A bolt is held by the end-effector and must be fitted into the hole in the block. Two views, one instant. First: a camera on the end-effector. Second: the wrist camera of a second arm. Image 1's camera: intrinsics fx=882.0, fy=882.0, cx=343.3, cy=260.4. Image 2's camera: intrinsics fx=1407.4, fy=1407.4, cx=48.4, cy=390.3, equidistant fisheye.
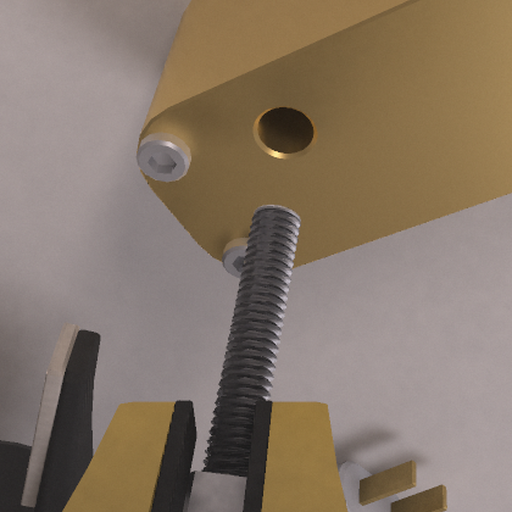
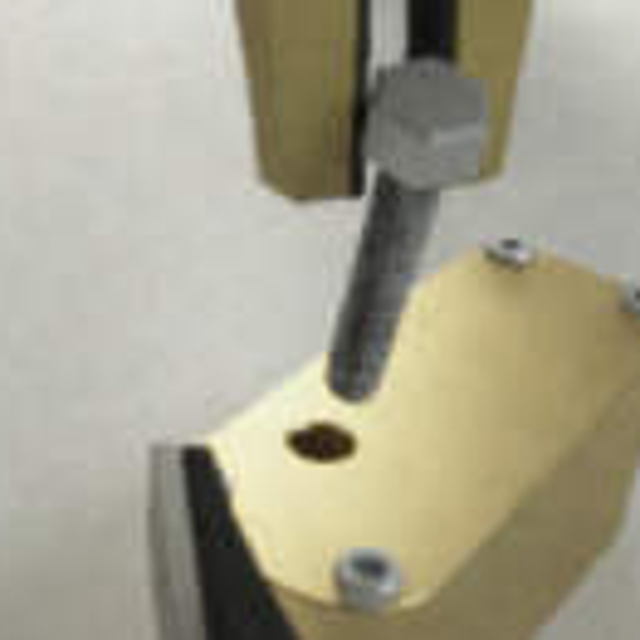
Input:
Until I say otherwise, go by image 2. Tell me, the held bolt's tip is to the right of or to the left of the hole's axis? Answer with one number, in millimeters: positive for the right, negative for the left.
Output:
2.4
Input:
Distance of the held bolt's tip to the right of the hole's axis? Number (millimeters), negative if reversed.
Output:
2.4
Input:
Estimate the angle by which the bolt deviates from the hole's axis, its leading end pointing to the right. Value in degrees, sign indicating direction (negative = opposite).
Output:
-6
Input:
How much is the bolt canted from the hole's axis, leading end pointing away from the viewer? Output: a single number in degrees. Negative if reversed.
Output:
19
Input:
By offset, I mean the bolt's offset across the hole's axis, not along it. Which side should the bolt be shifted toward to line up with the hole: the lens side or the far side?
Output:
the far side
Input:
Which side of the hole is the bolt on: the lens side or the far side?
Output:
the lens side
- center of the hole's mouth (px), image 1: [285, 133]
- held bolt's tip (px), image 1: [277, 215]
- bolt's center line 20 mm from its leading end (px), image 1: [248, 372]
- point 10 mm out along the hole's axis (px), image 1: [277, 184]
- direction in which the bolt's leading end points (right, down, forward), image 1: [0.13, -0.89, 0.44]
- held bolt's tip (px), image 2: [351, 382]
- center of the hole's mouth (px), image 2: [320, 441]
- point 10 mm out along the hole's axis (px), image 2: [329, 361]
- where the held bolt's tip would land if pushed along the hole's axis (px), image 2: [340, 466]
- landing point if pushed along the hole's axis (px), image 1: [285, 162]
